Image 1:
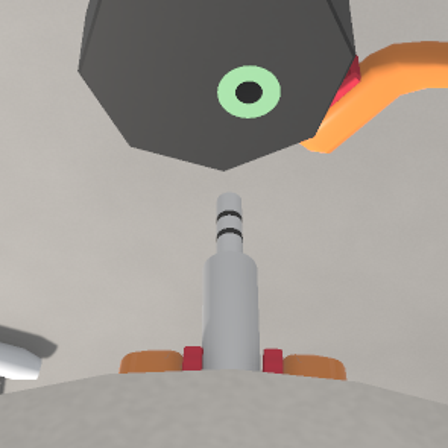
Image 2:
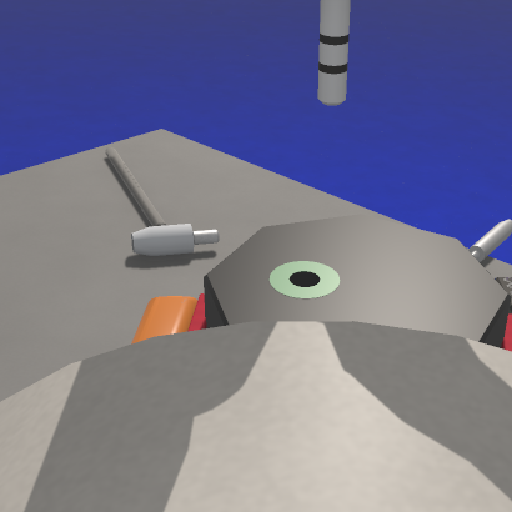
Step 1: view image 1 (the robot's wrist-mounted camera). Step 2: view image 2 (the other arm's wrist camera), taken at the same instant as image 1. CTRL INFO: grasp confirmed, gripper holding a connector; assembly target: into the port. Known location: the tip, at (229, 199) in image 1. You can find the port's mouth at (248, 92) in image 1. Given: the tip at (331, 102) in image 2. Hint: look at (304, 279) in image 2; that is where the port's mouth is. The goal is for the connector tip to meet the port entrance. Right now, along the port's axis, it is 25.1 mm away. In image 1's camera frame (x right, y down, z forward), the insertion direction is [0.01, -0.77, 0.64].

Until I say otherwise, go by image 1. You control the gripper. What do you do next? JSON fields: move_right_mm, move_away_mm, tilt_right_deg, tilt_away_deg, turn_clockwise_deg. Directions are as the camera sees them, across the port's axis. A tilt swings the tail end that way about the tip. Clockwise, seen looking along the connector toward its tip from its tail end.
{"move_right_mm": 3.2, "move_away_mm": 0.4, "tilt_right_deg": 0, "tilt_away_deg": 0, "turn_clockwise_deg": 0}
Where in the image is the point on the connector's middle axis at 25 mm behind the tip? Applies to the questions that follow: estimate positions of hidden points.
(230, 332)
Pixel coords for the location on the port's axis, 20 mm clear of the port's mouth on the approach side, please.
(251, 177)
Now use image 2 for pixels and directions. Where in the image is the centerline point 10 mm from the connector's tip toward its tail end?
(334, 21)
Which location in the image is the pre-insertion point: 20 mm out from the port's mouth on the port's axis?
(308, 144)
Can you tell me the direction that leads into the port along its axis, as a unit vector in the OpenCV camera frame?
[-0.03, 0.84, 0.55]
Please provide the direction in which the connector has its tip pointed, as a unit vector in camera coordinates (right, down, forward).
[-0.02, 0.84, 0.55]
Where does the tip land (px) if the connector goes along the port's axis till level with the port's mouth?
(324, 273)
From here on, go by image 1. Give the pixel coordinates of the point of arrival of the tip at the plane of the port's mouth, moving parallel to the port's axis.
(228, 90)
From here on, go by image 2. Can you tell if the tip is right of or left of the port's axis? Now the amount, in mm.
Right, 2.7 mm
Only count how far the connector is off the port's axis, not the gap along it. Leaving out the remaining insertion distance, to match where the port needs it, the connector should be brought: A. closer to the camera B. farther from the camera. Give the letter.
A
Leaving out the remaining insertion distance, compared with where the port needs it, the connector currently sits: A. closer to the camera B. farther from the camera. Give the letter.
B
